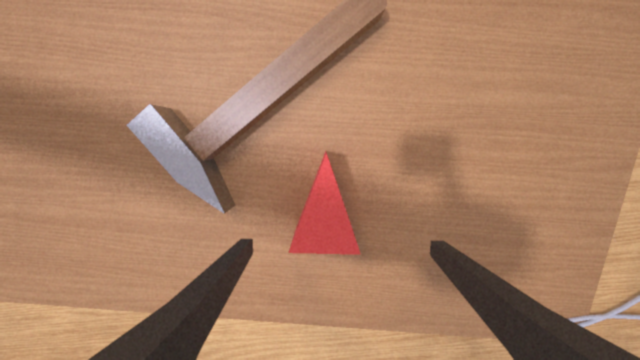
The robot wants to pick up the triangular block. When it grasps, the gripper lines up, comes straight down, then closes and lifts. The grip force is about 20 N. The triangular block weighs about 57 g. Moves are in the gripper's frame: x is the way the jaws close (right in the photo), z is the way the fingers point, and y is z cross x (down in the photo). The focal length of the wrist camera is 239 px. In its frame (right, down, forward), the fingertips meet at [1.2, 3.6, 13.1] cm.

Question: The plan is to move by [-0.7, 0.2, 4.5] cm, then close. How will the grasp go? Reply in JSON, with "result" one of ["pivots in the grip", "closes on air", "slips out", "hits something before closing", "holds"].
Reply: {"result": "holds"}
